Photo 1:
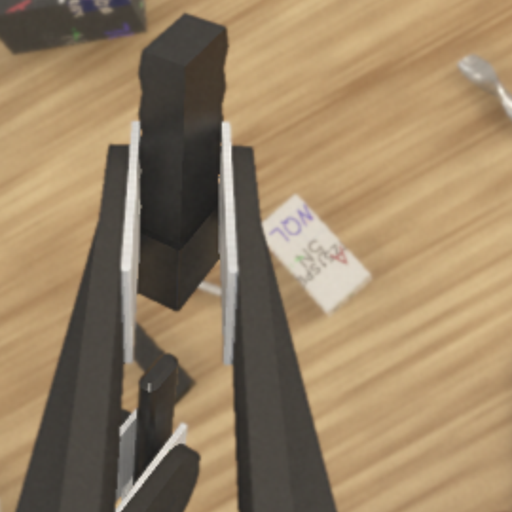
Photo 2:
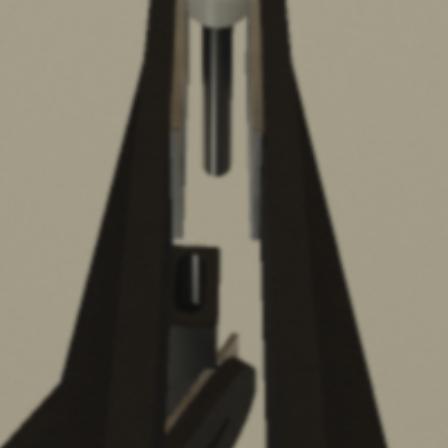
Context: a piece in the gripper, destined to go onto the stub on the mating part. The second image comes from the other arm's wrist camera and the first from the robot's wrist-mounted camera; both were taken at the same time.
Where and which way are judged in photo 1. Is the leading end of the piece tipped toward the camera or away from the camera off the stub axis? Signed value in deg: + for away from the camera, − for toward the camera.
4

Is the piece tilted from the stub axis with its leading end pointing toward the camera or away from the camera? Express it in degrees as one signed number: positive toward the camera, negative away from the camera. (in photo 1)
-4

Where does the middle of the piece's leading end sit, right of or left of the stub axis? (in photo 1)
Right

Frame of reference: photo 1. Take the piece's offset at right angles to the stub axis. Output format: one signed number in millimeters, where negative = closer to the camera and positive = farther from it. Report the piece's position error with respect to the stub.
-4

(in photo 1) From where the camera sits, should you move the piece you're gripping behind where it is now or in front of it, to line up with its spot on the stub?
Behind

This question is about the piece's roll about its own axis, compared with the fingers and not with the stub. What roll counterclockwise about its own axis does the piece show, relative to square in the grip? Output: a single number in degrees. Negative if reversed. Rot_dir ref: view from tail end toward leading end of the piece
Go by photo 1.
-30

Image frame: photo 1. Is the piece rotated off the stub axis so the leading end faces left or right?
Right

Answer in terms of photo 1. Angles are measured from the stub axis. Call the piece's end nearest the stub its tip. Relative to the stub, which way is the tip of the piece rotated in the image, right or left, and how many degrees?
Right, 2 degrees
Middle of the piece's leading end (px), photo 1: [177, 272]
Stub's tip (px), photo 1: [159, 367]
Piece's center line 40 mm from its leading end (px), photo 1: [184, 53]
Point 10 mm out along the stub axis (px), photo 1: [162, 323]
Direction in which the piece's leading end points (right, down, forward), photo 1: [-0.01, 0.85, 0.53]
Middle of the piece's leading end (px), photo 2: [190, 283]
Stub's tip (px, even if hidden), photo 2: [217, 152]
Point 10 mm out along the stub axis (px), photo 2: [216, 200]
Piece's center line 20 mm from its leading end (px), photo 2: [190, 369]
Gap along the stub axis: 25 mm
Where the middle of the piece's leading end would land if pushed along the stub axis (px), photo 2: [188, 169]
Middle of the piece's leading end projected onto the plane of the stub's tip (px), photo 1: [168, 389]
